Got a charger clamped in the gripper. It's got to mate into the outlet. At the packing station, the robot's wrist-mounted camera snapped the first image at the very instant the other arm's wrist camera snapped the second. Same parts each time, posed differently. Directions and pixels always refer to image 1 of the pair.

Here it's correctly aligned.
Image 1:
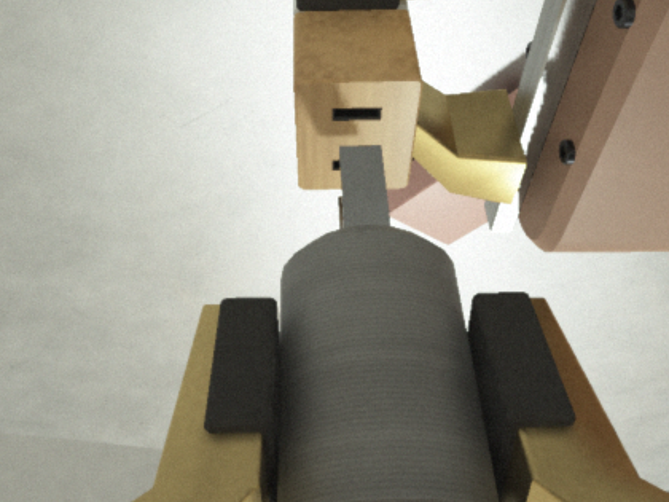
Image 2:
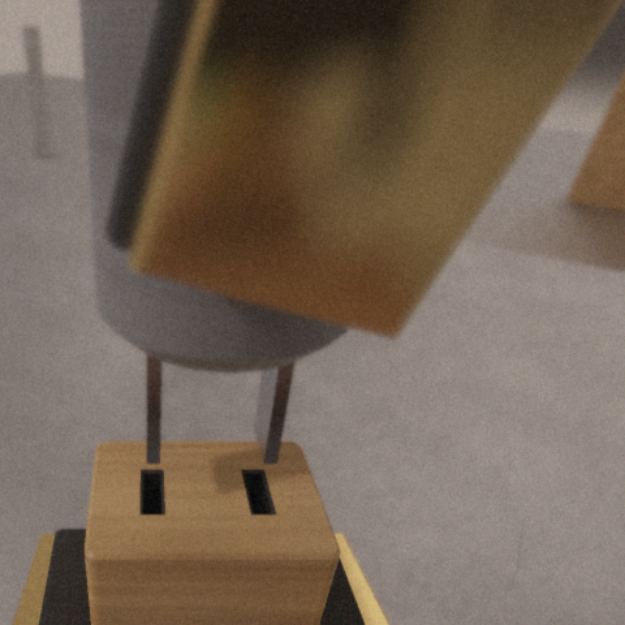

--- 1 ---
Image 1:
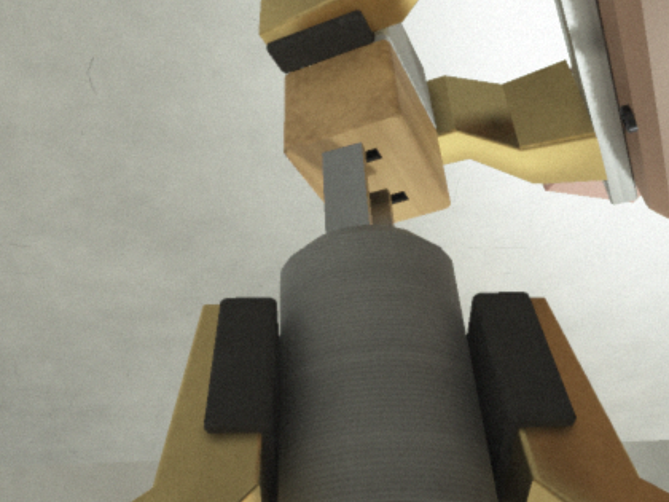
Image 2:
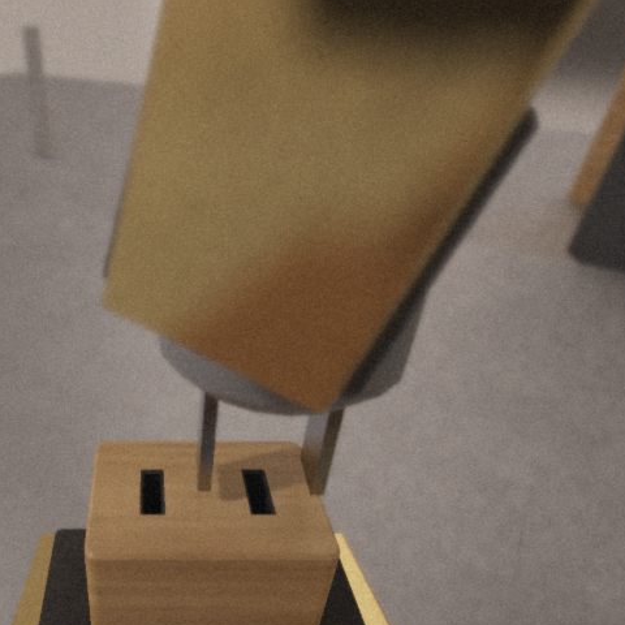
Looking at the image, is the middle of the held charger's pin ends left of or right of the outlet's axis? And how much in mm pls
2 mm left
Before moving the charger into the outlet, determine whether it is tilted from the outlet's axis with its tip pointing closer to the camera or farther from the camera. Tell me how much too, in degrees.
0 degrees
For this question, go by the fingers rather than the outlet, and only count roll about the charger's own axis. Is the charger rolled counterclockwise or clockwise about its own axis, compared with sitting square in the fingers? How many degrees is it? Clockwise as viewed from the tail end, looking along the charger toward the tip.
22 degrees counterclockwise
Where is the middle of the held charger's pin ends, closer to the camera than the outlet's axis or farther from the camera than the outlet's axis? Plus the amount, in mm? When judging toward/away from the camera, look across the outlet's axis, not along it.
6 mm closer
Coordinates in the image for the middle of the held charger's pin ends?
(357, 172)

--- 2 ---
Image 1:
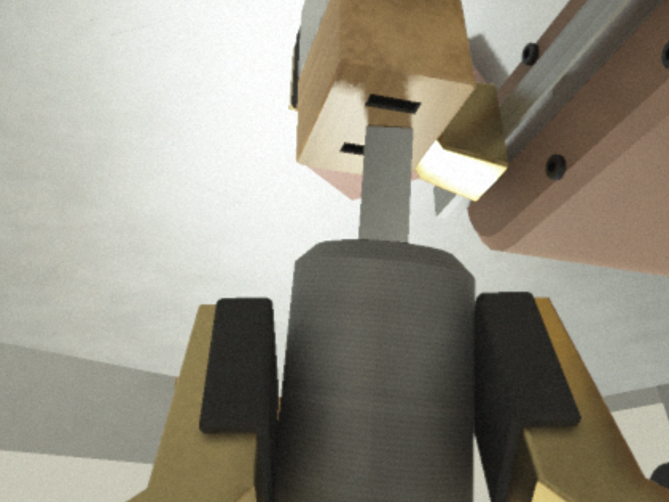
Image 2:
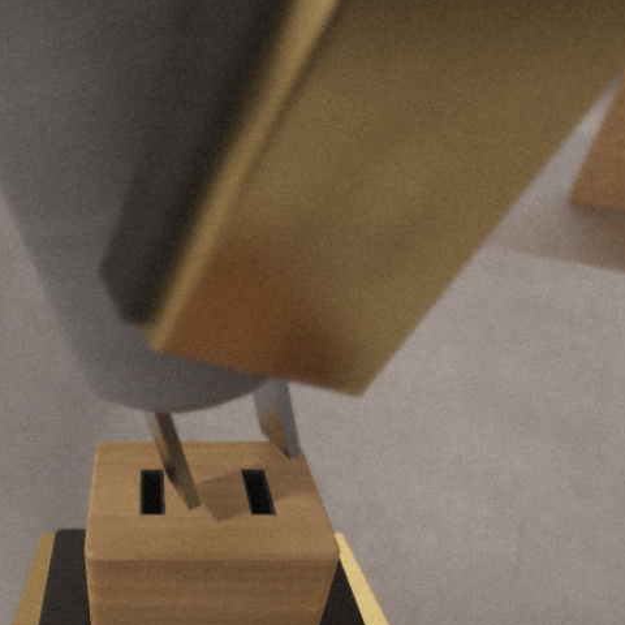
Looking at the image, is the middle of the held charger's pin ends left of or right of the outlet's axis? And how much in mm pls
2 mm right
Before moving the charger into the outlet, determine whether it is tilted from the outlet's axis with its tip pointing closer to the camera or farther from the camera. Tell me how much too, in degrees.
16 degrees closer
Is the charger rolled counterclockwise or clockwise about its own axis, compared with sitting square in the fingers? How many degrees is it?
7 degrees counterclockwise
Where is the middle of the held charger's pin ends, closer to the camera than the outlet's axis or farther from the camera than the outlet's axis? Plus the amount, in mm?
3 mm closer
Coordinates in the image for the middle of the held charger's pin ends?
(390, 141)
